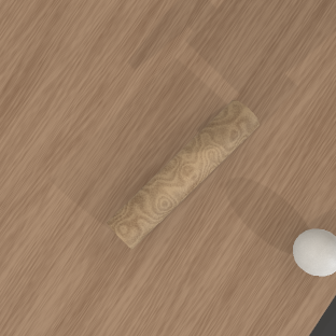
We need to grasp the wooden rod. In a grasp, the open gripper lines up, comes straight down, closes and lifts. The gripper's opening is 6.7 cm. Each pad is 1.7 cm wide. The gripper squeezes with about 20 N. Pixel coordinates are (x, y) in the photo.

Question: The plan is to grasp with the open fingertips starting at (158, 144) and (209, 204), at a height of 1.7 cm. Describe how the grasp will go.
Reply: It's held firmly, and lifts cleanly.
